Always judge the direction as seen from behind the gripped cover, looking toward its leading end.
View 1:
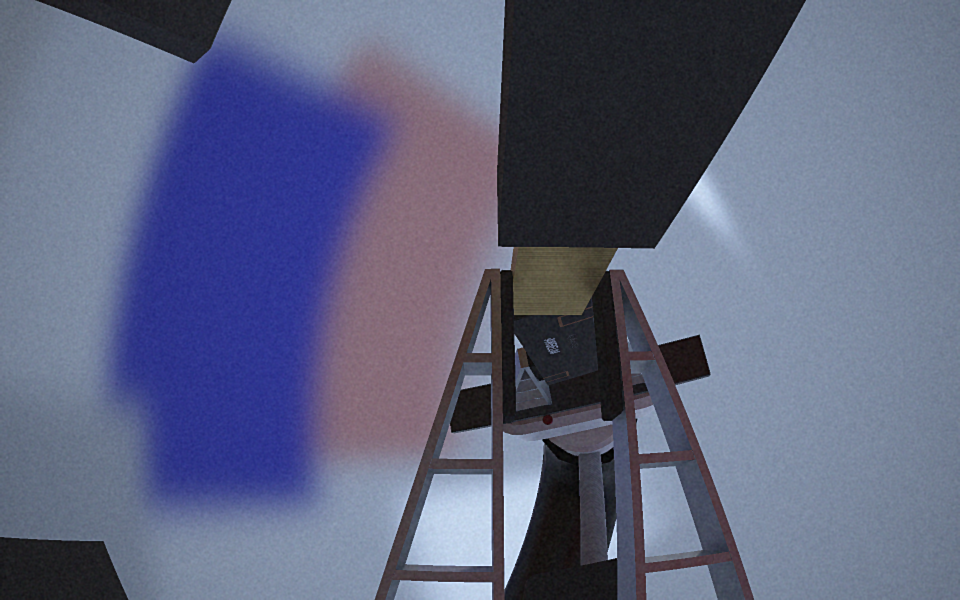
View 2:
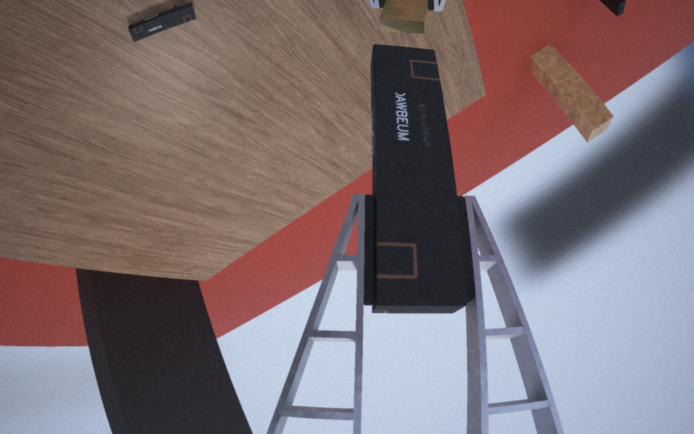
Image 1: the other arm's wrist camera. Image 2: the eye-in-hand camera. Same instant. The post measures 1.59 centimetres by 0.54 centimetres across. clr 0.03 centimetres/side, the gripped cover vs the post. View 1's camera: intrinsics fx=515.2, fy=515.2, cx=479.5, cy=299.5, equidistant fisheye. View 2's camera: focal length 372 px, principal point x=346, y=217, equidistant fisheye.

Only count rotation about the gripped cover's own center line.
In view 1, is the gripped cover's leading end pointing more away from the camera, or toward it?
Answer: toward
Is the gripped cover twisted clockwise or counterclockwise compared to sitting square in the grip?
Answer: clockwise
